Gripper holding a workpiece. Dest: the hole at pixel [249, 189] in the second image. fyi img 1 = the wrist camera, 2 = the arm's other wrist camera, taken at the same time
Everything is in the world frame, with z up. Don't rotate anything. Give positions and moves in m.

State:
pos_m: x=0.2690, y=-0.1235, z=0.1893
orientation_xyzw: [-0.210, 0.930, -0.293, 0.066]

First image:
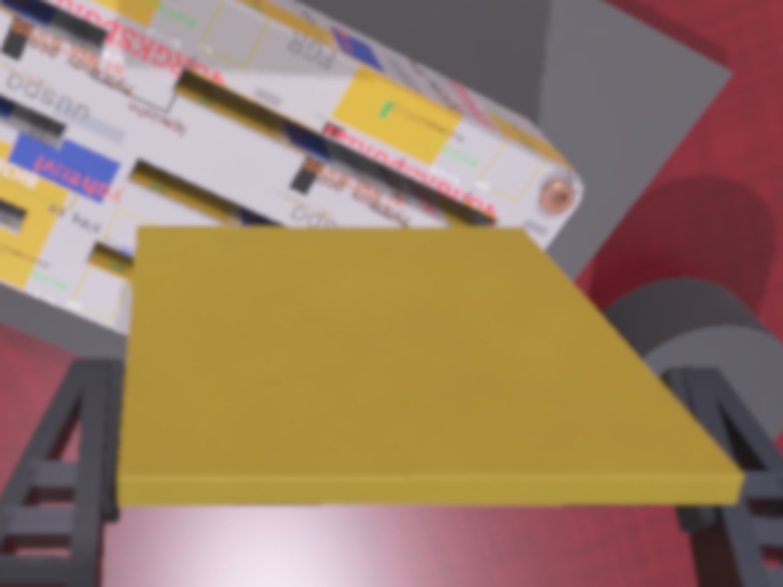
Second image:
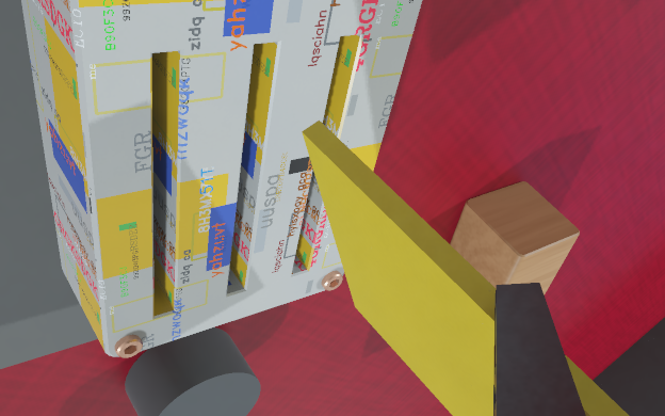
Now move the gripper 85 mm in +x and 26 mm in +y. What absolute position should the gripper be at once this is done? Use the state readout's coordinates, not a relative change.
x=0.3540, y=-0.0975, z=0.1893
